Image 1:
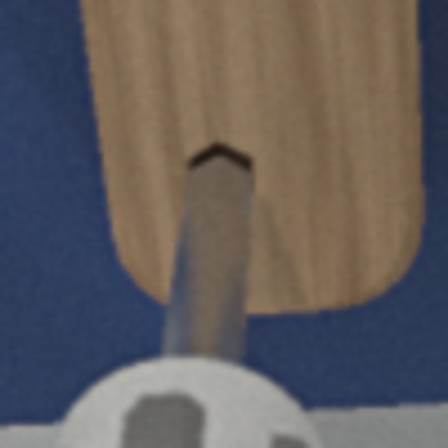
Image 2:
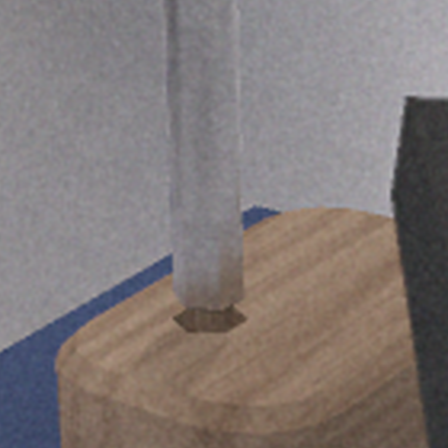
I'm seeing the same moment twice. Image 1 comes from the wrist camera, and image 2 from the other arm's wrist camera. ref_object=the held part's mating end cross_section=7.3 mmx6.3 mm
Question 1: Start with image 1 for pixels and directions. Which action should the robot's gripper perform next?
Twist the held part 6° counterclockwise, as seen from its tail end. Then push it straight in.
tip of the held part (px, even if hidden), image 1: (219, 187)
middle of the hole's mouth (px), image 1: (220, 176)
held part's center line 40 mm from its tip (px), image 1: (197, 402)
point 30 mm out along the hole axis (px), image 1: (204, 329)
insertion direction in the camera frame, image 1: [0.05, -0.66, 0.75]
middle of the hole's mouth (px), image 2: (210, 318)
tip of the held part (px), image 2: (208, 300)
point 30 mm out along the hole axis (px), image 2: (201, 41)
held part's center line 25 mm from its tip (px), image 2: (201, 69)
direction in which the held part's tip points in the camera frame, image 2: [0.06, 0.94, 0.34]
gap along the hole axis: 2.1 mm
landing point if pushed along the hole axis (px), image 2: (209, 319)
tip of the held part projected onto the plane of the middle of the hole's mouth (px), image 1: (220, 177)
